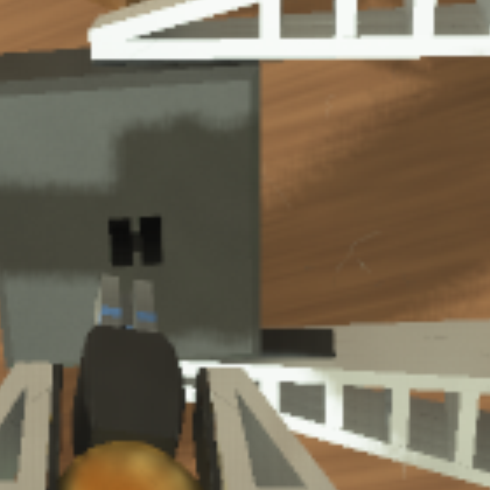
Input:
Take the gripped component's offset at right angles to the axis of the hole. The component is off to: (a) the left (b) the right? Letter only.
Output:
a

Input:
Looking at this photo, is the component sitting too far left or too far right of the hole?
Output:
It's sitting too far left.

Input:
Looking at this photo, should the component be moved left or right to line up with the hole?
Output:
It should be moved right.

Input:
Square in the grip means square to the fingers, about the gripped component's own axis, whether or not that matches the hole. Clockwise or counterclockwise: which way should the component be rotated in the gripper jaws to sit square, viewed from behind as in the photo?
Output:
Counterclockwise

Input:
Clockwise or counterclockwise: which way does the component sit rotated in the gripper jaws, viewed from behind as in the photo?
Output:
Clockwise

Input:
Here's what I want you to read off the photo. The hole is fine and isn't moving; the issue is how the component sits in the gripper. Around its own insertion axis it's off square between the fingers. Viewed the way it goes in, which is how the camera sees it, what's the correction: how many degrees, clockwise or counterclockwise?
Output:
7.7 degrees counterclockwise

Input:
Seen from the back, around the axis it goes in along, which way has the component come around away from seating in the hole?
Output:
Clockwise

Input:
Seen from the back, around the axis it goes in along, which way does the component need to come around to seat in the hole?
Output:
Counterclockwise

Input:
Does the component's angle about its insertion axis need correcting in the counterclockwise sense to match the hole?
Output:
Yes.
